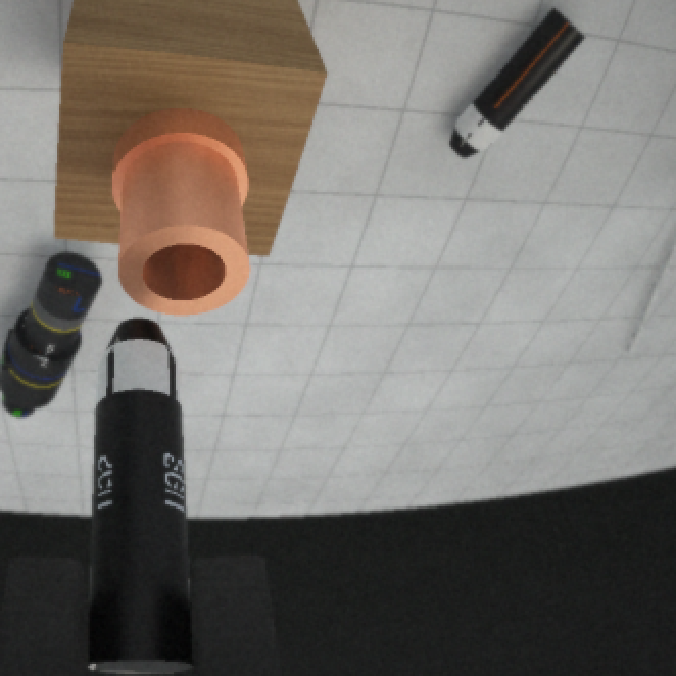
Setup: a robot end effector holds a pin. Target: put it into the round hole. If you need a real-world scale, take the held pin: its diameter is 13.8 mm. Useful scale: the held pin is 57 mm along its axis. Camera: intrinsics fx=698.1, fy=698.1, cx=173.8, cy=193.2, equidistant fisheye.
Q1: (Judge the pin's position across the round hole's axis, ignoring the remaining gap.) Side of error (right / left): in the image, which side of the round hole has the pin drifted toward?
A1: Left
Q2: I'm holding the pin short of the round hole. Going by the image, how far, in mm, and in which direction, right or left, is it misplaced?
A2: 7.9 mm, left
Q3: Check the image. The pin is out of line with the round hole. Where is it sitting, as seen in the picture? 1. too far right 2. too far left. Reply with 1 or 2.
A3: 2
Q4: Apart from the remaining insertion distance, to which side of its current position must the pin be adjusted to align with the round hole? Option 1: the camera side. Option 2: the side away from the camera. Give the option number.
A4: 1
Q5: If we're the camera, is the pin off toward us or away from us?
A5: away from us
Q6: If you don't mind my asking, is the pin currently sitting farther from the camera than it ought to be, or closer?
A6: farther
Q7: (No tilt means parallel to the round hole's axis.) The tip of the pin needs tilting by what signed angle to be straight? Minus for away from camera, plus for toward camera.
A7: -2°
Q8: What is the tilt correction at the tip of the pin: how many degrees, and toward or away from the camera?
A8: 2° away from the camera
